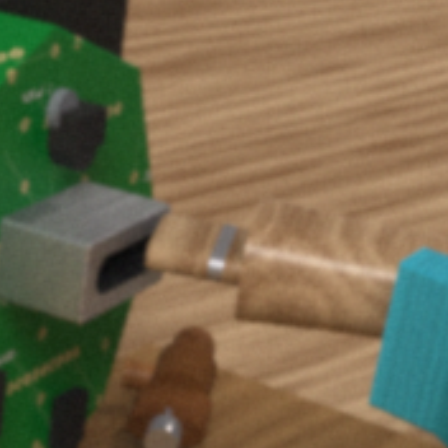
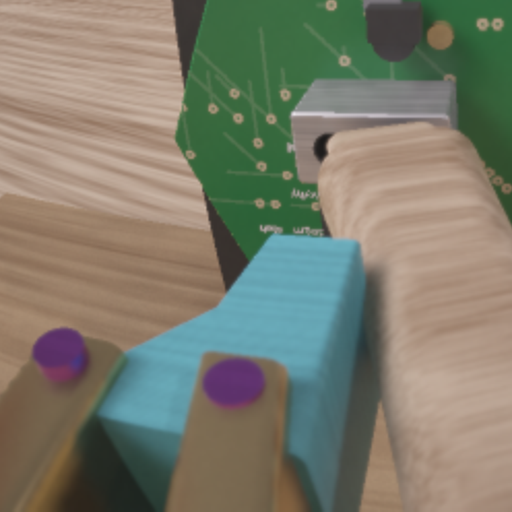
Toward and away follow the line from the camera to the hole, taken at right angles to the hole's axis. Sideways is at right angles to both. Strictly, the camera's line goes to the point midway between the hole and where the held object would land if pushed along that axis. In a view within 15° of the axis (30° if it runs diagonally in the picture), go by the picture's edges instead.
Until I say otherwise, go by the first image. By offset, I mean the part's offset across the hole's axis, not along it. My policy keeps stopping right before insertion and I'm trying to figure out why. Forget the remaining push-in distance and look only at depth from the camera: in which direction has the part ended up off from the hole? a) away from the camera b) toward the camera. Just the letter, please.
a
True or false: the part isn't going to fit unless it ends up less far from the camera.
True
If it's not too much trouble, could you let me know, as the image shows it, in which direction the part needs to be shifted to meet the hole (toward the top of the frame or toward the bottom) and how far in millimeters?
Toward the bottom of the frame, 4.4 mm
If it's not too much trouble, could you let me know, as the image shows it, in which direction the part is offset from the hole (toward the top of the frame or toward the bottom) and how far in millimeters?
Toward the top of the frame, 4.4 mm
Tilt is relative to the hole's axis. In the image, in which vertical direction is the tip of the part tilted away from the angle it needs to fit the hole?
Down
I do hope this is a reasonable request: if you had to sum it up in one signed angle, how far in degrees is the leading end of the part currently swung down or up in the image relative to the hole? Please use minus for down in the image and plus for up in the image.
-6°
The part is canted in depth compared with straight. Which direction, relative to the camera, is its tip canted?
Toward the camera
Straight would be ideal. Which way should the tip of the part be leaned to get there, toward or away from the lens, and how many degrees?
Away from the lens, 18°
